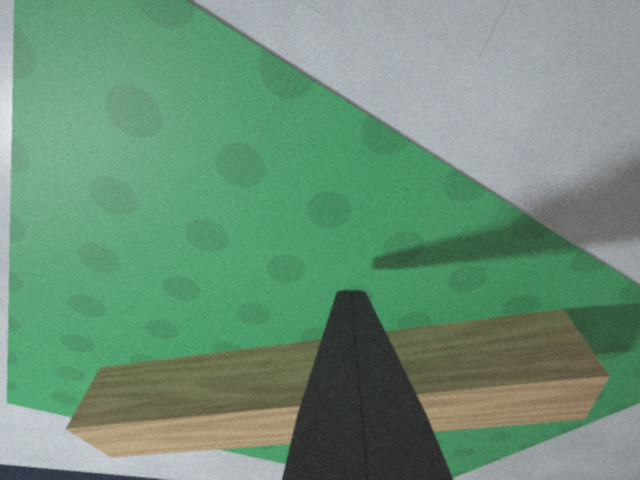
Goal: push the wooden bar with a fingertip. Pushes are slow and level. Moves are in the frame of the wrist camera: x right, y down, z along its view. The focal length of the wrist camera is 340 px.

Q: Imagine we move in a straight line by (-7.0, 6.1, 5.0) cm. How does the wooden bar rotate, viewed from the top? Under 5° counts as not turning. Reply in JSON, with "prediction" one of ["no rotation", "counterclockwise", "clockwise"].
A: {"prediction": "counterclockwise"}

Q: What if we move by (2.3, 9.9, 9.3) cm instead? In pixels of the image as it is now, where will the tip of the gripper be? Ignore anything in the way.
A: (373, 426)
